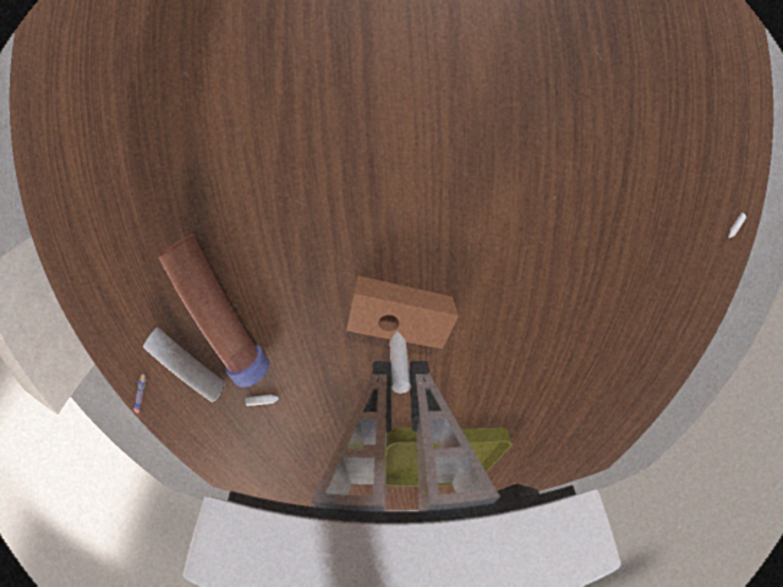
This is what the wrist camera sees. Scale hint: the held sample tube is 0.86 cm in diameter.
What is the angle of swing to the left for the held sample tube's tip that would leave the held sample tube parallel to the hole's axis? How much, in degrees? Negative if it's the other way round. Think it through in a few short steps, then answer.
Tip at (397, 332)
30 mm back along its center line: (400, 372)
If it were straight, that would be at (397, 372)
The difference has a component of 2.2 px to the right
At about 2.07 px/mm, that's 2.2 / 2.07 = 1.1 mm
Its tail end leans asin(1.1 / 30) = 2° that way, so its tip points to the left
Final answer: -2

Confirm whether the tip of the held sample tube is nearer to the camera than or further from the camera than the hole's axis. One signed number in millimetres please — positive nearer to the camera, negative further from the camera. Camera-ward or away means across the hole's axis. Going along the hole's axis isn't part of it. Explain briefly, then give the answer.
Tip at (397, 332), hole at (388, 323)
Gap along the axis ≈ 10.3 mm
Pushed straight in, it lands at (396, 321)
Its miss has a component of 1.5 px nearer to the camera
Scale that way ≈ 1.33 px/mm
Offset = 1.5 / 1.33 = 1.1 mm
Final answer: +1.1

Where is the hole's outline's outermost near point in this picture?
(388, 314)

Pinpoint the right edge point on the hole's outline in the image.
(399, 323)

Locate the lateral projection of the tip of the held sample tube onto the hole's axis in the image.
(388, 334)
